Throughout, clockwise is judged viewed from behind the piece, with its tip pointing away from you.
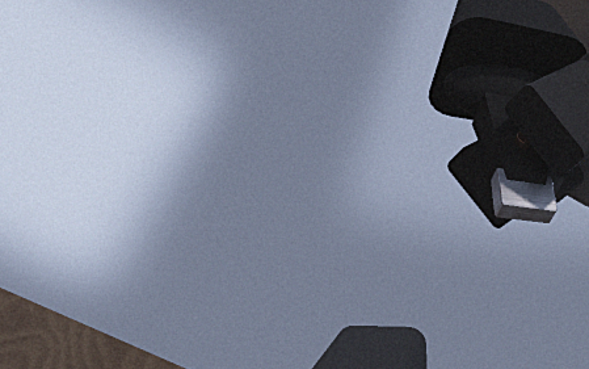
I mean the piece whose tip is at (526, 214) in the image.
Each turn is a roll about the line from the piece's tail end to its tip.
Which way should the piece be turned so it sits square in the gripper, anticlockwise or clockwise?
Anticlockwise
